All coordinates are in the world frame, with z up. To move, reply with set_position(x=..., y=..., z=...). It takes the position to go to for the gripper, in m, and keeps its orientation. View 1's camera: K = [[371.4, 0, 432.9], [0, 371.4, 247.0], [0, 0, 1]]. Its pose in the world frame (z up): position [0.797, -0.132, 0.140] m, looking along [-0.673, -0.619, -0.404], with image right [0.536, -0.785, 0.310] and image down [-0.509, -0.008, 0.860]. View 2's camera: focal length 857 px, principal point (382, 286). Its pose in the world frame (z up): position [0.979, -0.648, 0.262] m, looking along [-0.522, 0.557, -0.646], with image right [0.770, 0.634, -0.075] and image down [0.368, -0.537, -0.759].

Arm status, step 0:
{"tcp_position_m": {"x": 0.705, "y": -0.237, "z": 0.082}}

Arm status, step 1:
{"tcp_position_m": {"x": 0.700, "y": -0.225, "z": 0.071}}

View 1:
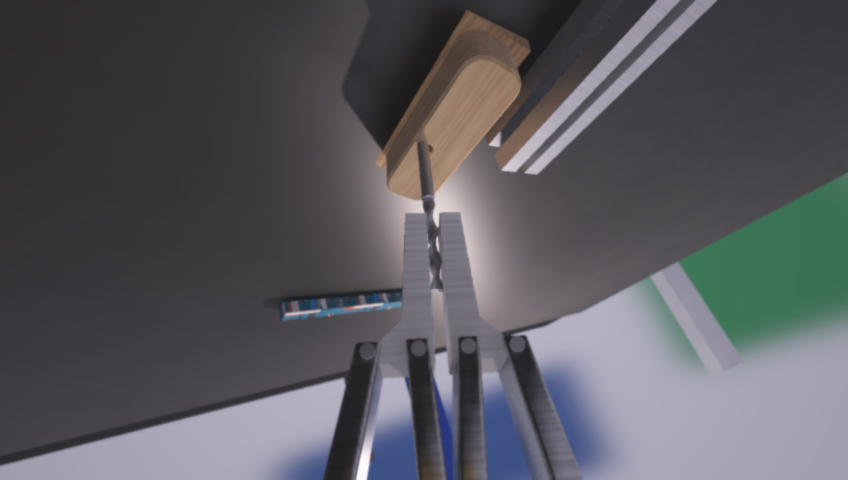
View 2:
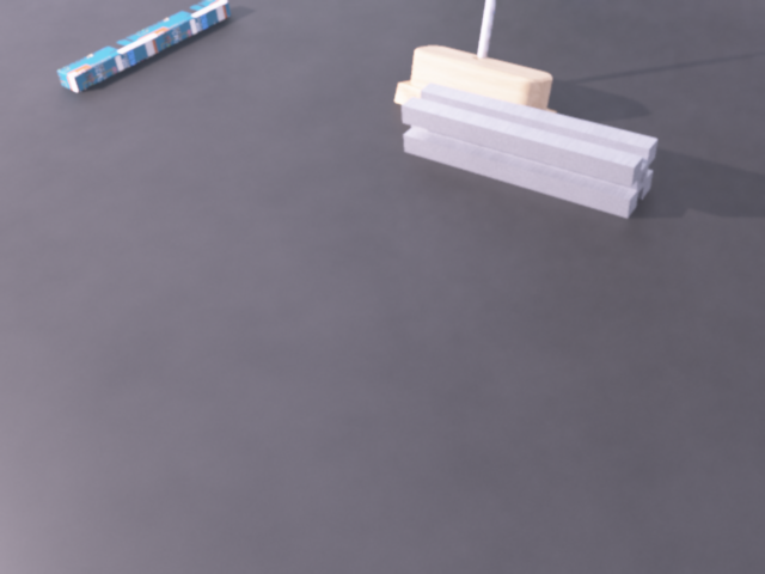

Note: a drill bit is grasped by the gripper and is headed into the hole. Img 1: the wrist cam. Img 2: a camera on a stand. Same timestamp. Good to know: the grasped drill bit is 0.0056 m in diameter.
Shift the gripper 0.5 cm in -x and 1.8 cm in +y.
set_position(x=0.695, y=-0.207, z=0.071)
